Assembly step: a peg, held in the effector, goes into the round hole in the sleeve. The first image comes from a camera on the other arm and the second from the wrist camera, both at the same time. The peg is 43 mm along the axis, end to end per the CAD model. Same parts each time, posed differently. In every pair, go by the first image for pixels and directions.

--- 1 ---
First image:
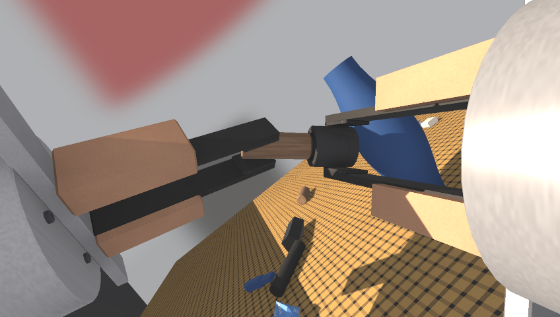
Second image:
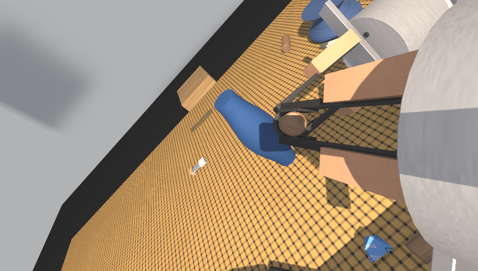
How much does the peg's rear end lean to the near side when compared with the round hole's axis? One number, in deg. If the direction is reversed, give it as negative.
0
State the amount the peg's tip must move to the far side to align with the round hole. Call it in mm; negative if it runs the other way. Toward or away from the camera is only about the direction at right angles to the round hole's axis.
0.0
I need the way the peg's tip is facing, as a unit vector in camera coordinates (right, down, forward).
[0.99, 0.01, 0.15]

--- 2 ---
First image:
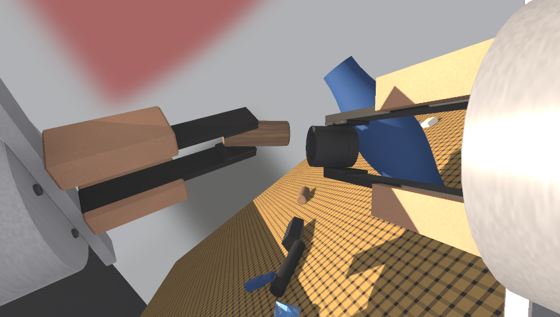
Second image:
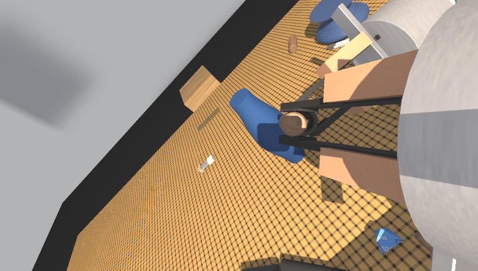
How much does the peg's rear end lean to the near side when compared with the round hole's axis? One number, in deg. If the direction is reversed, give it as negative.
-2
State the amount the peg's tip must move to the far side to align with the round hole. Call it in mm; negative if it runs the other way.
-11.5
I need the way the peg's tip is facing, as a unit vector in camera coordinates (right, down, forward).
[0.99, -0.01, 0.13]

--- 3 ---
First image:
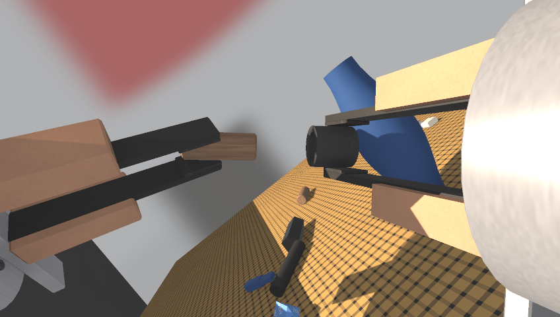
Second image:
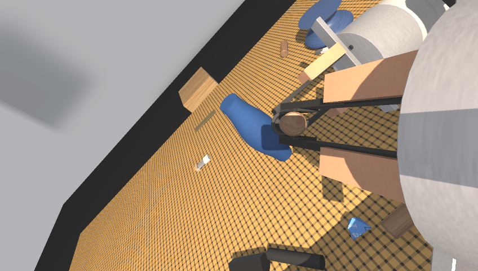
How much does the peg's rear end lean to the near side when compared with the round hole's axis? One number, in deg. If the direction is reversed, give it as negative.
-1
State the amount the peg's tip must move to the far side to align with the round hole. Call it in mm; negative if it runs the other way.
1.3
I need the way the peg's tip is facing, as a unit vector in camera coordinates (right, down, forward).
[0.99, 0.02, 0.14]

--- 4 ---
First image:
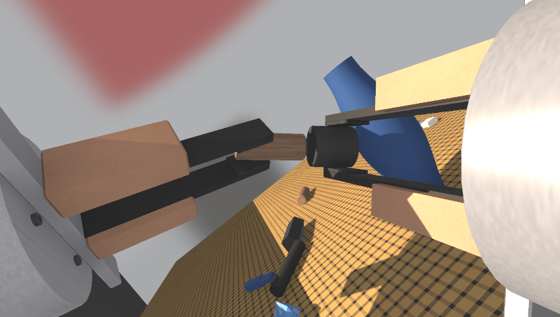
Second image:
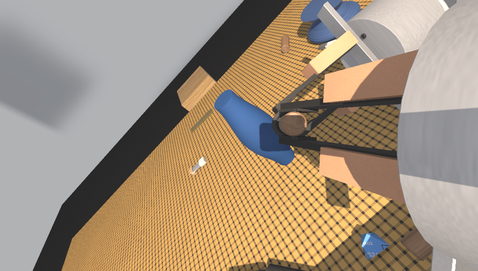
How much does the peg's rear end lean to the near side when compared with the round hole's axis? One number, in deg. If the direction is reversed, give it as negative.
0
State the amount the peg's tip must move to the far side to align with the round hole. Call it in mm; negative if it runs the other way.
0.6
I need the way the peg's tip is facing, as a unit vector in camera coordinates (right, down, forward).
[0.99, 0.01, 0.15]

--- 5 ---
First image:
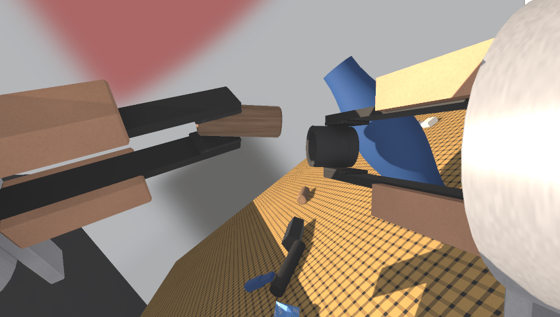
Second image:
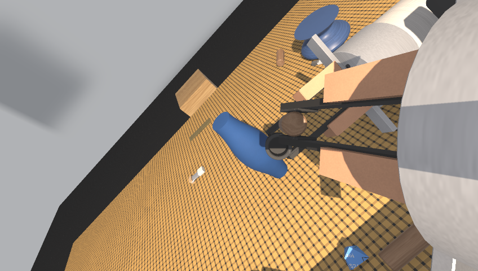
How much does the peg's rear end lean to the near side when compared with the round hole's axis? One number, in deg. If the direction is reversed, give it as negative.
0
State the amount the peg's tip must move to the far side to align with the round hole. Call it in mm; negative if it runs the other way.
19.4
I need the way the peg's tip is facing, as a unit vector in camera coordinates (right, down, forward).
[0.99, 0.01, 0.15]

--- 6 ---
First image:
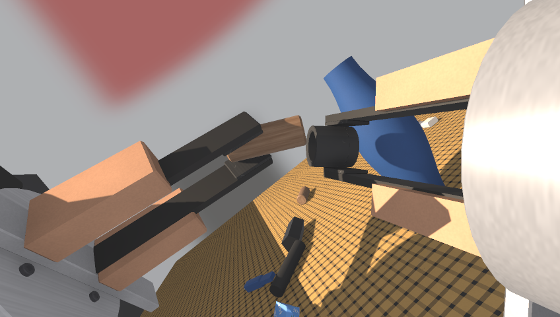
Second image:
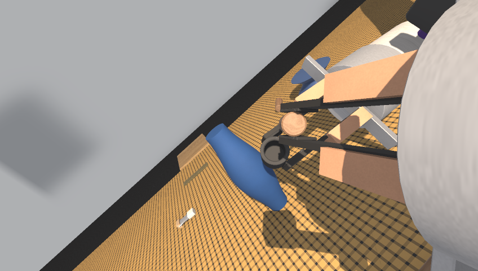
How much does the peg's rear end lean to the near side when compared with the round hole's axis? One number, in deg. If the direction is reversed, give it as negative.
-12
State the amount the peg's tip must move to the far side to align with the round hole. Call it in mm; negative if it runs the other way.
22.4
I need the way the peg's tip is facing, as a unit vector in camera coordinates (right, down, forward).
[0.97, -0.23, -0.07]
